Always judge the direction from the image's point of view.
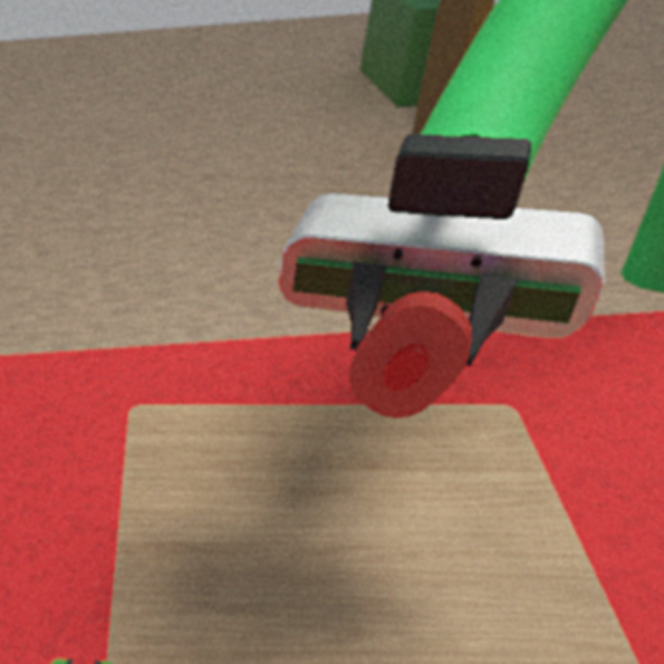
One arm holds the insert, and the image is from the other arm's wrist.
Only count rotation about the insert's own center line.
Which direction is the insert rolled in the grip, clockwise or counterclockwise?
clockwise

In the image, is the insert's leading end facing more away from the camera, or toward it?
toward
